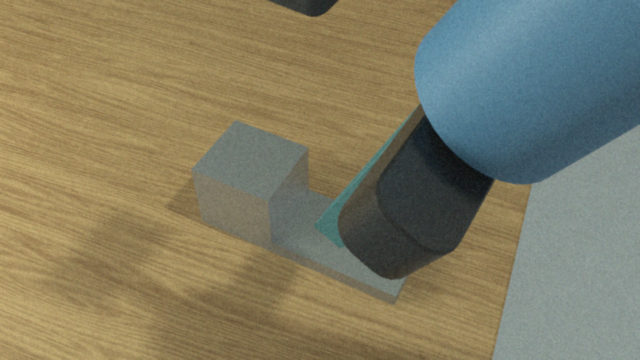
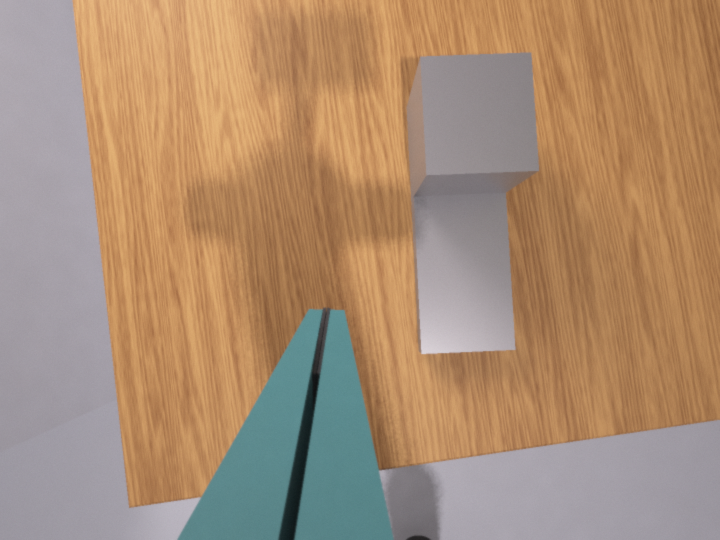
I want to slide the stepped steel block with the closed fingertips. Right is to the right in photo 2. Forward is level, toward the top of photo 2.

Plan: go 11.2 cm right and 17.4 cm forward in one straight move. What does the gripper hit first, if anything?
Nothing
